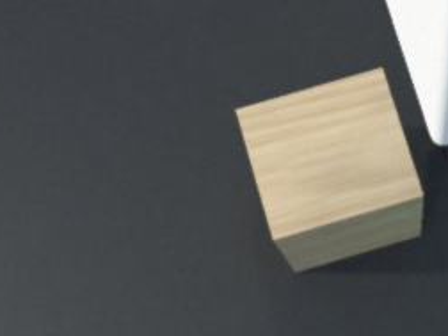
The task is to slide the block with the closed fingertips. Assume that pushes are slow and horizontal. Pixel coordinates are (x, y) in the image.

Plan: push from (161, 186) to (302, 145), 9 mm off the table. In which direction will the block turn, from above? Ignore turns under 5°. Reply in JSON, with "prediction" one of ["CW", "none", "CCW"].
{"prediction": "CW"}
